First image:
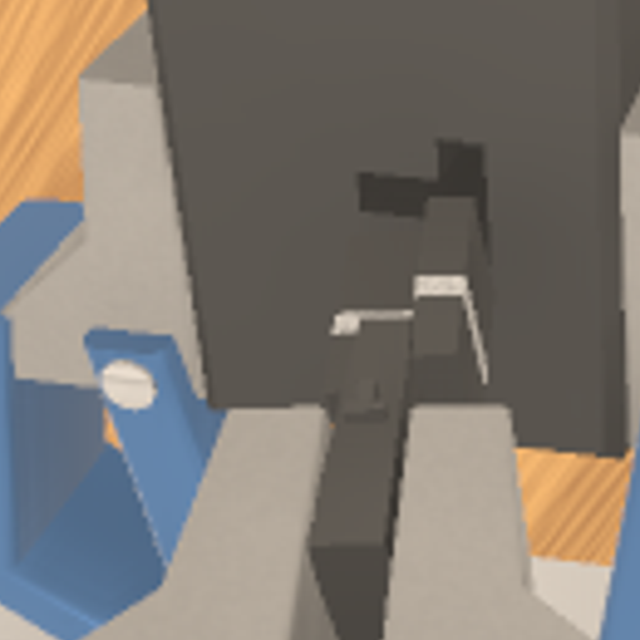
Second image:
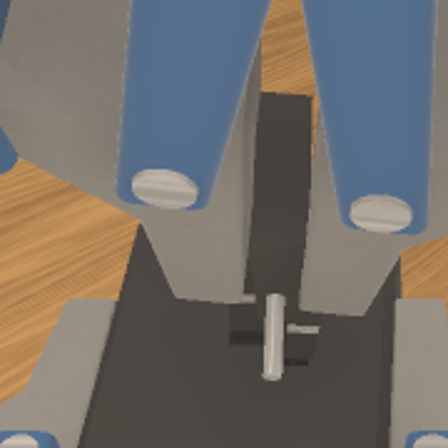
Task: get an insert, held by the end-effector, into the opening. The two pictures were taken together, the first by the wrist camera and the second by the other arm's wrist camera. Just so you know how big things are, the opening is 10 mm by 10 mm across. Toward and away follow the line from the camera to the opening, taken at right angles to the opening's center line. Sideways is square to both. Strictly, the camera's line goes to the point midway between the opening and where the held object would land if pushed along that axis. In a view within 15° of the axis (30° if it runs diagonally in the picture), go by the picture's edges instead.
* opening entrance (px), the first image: [422, 198]
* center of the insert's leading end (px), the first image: [419, 244]
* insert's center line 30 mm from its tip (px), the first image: [375, 573]
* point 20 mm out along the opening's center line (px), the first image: [332, 330]
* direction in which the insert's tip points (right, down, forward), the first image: [-0.01, -0.80, 0.61]
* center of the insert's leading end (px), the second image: [272, 321]
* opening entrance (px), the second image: [270, 334]
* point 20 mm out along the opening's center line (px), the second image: [246, 212]
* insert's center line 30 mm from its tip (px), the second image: [281, 187]
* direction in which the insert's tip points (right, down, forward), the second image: [-0.18, 0.39, 0.91]
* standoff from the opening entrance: 4.2 mm
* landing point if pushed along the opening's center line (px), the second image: [277, 344]
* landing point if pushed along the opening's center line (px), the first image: [436, 219]

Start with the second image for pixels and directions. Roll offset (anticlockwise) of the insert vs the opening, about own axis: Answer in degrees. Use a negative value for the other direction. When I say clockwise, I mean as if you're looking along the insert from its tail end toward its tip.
+3

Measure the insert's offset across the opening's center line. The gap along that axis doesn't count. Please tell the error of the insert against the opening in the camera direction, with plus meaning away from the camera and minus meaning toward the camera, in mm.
-1.8 mm

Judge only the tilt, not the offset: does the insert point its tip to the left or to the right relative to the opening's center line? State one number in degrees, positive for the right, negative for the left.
-6

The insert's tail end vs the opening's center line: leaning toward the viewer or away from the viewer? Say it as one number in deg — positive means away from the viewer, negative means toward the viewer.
-19
